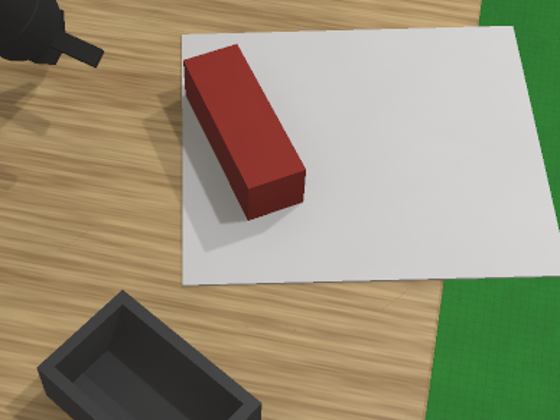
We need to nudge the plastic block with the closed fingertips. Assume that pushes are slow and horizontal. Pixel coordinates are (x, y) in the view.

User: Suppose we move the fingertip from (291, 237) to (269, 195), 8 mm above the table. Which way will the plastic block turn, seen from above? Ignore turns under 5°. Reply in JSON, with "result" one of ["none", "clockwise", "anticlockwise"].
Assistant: {"result": "none"}
